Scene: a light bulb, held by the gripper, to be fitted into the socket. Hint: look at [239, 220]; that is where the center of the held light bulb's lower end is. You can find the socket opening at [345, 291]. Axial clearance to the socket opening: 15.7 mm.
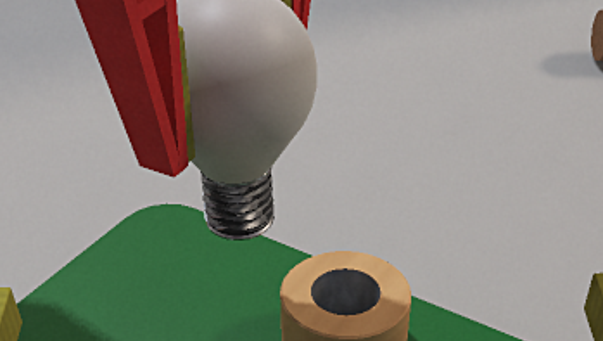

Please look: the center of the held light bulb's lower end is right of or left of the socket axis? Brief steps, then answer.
Leading end at [239, 220], socket at [345, 291]
Gap along the axis ≈ 15.7 mm
Pushed straight in, it lands at [244, 288]
Its miss has a component of 101.4 px left
Scale that way ≈ 5.47 px/mm
Offset = 101.4 / 5.47 = 18.5 mm
Answer: Left

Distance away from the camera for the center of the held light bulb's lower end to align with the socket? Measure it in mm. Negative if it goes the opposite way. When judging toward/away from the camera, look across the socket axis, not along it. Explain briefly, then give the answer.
Leading end at [239, 220], socket at [345, 291]
Gap along the axis ≈ 15.7 mm
Pushed straight in, it lands at [244, 288]
Its miss has a component of 3.9 px away from the camera
Scale that way ≈ 3.65 px/mm
Offset = 3.9 / 3.65 = 1.1 mm
Answer: -1.1
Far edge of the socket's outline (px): [344, 268]
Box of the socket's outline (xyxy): [310, 268, 380, 315]
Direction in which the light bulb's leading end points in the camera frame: [0.01, 0.72, 0.70]
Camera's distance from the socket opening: 16.9 cm
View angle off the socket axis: 48 degrees
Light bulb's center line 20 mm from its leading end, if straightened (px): [233, 118]
